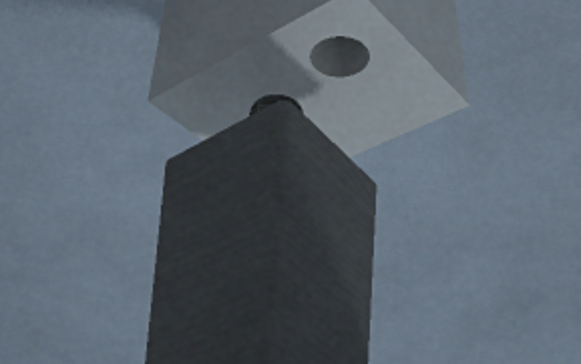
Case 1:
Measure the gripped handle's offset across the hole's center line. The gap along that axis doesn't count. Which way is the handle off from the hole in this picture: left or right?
left
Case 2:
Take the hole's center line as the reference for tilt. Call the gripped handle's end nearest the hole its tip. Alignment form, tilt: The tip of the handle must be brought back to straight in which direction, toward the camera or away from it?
The tip must be brought back 6° toward the camera.
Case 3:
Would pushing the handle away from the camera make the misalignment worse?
Yes
